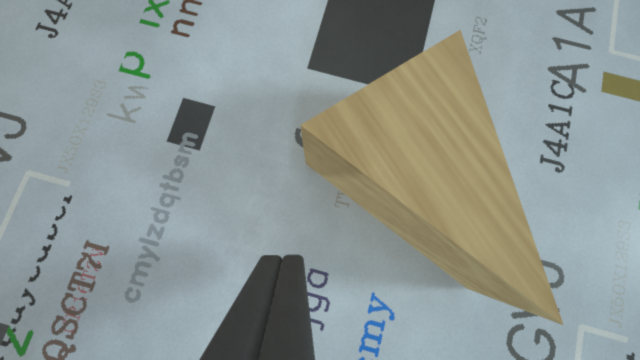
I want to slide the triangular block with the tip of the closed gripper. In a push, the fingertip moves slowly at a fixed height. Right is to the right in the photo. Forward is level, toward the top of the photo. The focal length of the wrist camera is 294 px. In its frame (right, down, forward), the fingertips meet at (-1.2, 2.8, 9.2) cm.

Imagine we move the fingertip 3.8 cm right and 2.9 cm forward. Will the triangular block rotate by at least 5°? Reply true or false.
false
